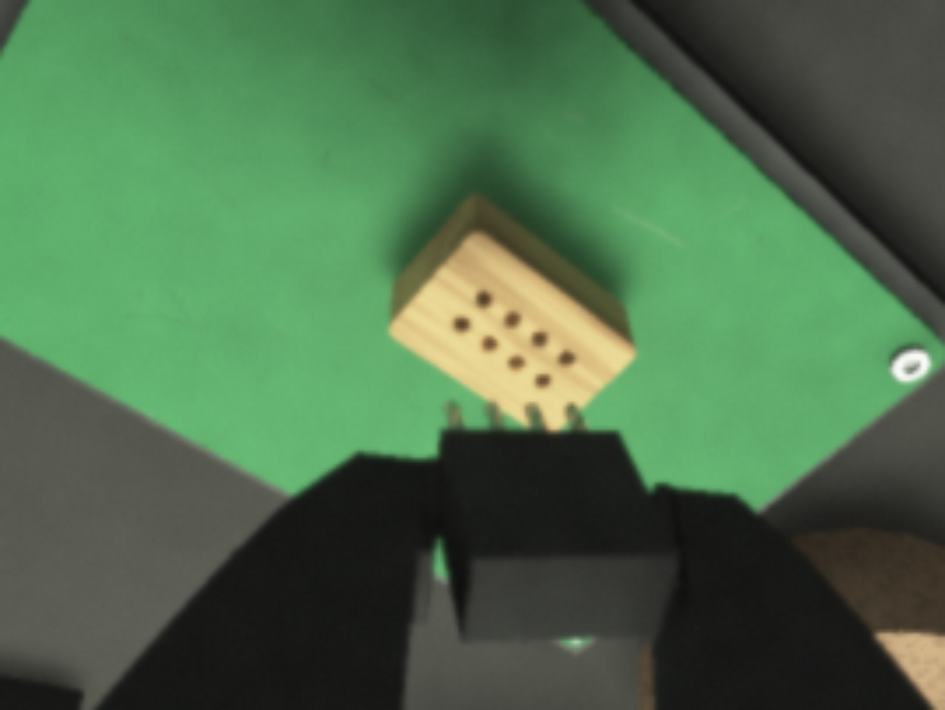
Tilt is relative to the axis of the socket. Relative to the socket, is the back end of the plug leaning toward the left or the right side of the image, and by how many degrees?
Toward the right side, 8.1 degrees
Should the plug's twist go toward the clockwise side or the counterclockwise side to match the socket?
clockwise
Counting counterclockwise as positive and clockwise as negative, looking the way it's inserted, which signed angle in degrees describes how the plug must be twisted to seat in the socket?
-32.6°
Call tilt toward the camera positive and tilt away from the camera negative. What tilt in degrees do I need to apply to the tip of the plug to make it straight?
+5.9°
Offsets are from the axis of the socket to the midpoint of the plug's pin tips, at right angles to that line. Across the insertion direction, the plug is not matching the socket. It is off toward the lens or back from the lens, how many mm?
Toward the lens, 2.1 mm.
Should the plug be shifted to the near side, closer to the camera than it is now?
No
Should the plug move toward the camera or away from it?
away
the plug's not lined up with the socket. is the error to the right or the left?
to the left
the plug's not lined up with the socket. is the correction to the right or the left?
to the right
